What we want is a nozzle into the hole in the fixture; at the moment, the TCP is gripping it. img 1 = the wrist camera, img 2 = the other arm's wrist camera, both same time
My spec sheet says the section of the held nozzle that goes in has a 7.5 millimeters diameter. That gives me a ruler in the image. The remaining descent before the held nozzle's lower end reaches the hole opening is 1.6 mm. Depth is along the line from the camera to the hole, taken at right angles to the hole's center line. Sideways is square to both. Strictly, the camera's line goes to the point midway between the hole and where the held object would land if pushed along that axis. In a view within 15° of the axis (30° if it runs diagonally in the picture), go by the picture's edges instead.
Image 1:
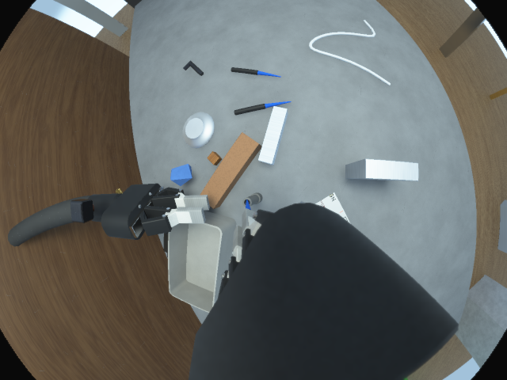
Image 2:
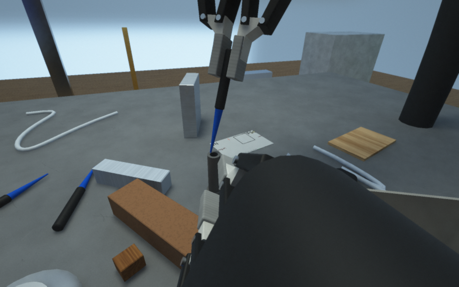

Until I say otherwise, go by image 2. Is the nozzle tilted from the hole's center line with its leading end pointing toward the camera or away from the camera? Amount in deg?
toward, 18°
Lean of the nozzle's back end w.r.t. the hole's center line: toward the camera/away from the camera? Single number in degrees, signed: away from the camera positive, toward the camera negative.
18
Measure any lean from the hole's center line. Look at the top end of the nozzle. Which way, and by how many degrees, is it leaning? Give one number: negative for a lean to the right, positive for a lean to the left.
-12°
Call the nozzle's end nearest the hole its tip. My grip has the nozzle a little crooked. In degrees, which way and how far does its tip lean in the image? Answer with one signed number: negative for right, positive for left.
12°
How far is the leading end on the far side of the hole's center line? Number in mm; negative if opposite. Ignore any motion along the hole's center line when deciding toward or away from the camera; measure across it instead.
0.8
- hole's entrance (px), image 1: x=246, y=202
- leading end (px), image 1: x=247, y=200
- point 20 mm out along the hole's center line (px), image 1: x=242, y=204
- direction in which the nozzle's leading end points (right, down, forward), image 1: [-0.07, -0.26, 0.96]
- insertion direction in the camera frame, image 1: [0.25, -0.06, 0.97]
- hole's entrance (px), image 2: x=213, y=154
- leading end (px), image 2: x=210, y=152
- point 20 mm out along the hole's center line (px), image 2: x=213, y=136
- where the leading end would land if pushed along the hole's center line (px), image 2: x=210, y=154
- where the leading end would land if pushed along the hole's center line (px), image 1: x=247, y=200
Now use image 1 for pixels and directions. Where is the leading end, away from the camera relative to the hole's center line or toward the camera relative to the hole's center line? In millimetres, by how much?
toward, 1.8 mm
